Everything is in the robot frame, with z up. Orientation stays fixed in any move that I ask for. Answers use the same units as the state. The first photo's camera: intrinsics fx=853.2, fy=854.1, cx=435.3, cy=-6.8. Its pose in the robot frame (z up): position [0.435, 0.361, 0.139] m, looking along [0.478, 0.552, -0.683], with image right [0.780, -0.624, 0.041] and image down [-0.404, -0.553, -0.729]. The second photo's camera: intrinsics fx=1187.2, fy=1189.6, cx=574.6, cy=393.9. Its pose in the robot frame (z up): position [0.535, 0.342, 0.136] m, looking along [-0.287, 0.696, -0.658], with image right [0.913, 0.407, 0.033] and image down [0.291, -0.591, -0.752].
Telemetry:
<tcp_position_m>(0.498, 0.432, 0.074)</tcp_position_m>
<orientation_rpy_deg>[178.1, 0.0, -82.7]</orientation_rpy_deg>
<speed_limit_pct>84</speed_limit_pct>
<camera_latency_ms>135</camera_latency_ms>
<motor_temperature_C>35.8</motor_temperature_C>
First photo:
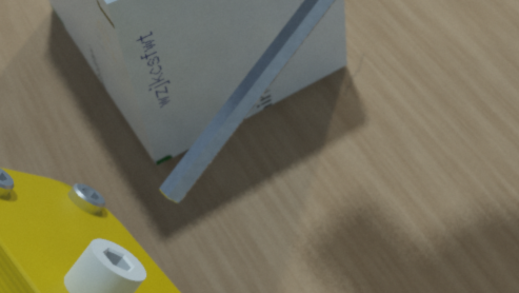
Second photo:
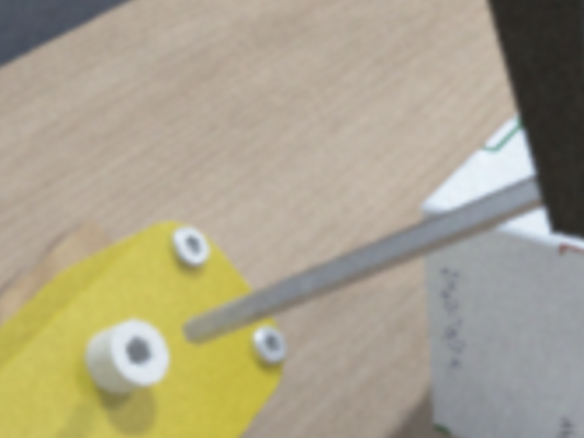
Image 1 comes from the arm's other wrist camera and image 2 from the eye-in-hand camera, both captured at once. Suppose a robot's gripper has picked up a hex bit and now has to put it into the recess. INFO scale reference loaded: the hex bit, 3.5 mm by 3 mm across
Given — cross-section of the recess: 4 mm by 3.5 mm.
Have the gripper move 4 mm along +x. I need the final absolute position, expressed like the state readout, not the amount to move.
(0.502, 0.432, 0.074)
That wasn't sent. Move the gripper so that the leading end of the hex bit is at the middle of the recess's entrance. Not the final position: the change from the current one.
(-0.008, -0.001, -0.005)
